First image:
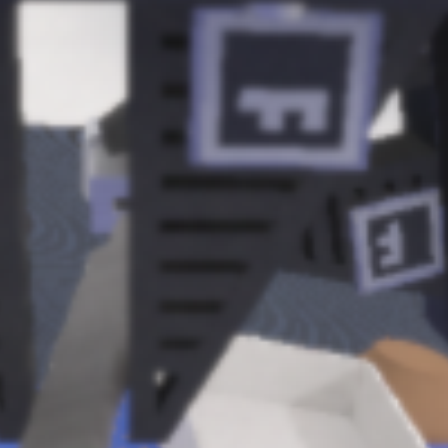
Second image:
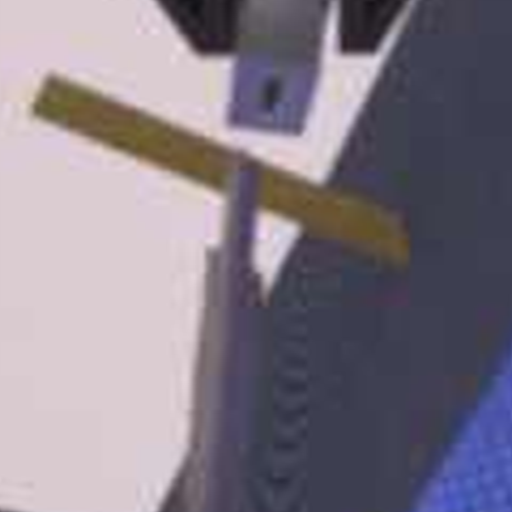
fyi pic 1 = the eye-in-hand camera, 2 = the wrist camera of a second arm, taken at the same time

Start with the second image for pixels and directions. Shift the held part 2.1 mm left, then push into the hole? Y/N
No. That move goes the wrong way. Swing the held part's rear end 8.3° toward the camera, pivoting on its tip. Twist it 25.6° clockwise, as seen from its rear end. Shift the held part 2.1 mm right. Then slide it straight in.
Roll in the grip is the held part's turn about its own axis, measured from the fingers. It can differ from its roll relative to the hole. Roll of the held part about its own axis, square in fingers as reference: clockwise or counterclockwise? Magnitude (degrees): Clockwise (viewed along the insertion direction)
counterclockwise, 25.6°
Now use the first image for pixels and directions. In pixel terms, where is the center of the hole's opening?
[137, 205]
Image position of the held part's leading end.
[138, 214]
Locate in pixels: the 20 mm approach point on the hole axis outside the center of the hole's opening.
[138, 261]
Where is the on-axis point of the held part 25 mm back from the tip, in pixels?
[112, 293]
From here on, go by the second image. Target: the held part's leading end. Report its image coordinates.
[246, 158]
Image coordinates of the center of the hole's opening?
[271, 99]
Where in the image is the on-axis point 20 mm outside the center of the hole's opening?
[257, 253]
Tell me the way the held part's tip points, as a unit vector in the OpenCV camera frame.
[0.06, -0.92, 0.39]
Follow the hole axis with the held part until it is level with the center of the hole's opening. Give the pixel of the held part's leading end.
[253, 96]
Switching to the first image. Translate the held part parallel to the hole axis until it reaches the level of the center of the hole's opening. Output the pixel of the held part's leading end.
[137, 192]
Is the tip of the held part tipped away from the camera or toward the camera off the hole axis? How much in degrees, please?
toward, 0.3°
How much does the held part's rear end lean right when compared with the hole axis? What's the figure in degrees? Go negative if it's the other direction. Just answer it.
-8.3
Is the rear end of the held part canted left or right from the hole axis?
left
